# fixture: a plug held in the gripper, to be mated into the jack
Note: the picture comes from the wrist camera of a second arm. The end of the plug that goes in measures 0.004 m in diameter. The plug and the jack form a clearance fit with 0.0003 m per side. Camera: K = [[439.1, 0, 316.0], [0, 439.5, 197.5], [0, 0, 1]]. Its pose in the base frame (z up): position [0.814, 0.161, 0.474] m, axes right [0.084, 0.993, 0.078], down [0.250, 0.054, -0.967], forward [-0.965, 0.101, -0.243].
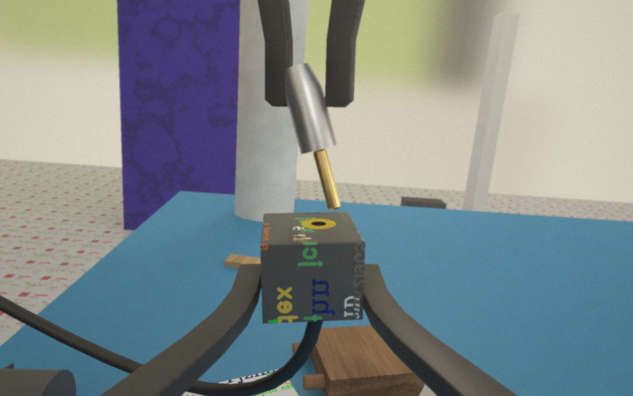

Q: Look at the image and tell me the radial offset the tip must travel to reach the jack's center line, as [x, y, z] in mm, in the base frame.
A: [0.2, -4.8, -0.3]
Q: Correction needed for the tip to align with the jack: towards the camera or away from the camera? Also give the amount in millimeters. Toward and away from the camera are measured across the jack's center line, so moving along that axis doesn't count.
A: Towards, 0.8 mm
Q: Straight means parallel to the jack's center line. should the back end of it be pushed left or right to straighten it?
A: right
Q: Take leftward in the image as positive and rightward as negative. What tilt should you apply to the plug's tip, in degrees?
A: 15°
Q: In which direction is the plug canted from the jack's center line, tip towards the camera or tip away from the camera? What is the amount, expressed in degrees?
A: Towards, 5 deg
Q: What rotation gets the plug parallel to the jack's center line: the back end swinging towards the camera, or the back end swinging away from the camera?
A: Towards
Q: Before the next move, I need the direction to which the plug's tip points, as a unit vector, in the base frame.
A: [0.13, 0.32, -0.94]
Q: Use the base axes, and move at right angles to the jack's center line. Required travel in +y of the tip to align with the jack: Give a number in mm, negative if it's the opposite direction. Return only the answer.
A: -4.8
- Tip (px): (334, 208)
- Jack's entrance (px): (318, 223)
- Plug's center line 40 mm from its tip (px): (298, 73)
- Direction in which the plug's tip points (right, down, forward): [0.26, 0.96, 0.14]
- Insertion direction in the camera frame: [0.00, 0.97, 0.24]
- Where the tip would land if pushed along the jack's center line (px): (334, 223)
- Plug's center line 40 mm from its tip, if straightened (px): (336, 66)
